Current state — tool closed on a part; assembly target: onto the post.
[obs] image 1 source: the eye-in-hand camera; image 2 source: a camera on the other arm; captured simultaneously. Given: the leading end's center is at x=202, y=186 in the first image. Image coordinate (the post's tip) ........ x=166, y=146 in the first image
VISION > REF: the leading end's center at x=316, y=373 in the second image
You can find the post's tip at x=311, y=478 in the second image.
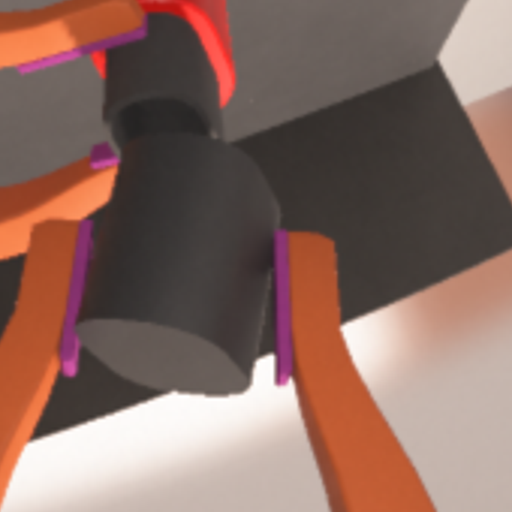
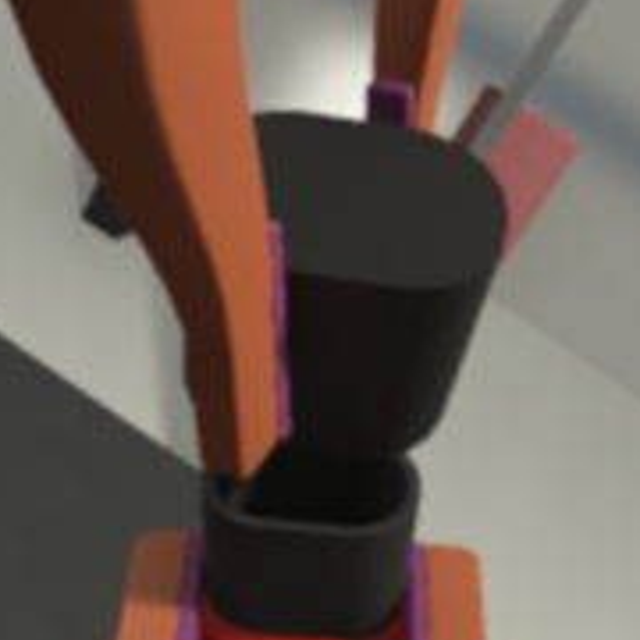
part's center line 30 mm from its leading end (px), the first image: x=165, y=358
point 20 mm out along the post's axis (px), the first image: x=169, y=238
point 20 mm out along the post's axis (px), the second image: x=318, y=347
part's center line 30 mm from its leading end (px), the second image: x=348, y=196
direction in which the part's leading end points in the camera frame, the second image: [-0.09, 0.58, 0.81]
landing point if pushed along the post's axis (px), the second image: x=312, y=445
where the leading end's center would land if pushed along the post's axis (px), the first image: x=199, y=135
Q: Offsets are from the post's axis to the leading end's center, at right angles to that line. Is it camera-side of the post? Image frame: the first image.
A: Yes.
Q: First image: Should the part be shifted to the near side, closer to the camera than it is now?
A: No
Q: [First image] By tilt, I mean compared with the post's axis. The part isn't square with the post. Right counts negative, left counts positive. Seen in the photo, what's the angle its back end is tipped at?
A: 14°
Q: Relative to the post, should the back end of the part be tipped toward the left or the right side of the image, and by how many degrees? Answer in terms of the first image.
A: Toward the right side, 14 degrees
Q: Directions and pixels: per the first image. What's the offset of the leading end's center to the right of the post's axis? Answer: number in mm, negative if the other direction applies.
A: 5.8
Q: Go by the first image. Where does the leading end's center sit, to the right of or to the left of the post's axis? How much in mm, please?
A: right, 5.8 mm
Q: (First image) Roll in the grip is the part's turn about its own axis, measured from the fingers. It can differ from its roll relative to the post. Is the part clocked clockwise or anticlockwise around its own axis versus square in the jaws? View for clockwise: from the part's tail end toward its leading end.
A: anticlockwise
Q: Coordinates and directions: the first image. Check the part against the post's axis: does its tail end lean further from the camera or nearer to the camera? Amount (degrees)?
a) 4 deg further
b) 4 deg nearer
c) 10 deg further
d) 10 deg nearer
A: c
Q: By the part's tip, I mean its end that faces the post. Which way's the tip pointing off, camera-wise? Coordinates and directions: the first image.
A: Toward the camera.
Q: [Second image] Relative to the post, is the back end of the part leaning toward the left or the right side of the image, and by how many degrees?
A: Toward the right side, 4 degrees
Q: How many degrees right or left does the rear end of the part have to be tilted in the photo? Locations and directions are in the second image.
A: 4° left.
